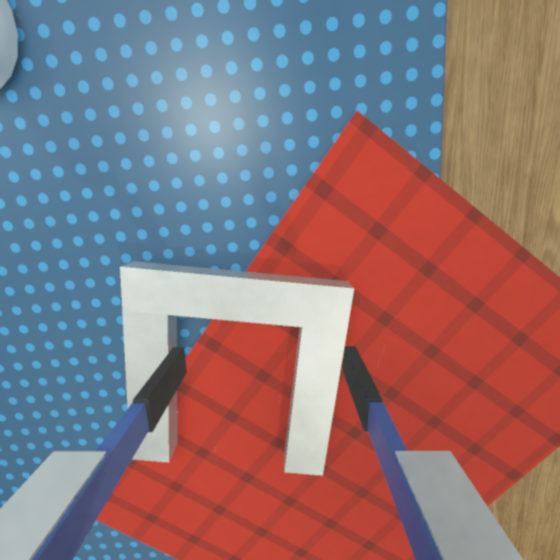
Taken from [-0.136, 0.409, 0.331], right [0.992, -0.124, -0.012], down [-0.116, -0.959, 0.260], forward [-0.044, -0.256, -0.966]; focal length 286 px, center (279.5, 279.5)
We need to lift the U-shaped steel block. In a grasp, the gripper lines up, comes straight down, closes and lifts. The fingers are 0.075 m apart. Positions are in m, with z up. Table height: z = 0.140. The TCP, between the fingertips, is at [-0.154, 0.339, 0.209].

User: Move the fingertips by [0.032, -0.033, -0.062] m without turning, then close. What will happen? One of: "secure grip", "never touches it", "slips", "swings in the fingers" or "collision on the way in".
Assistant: slips
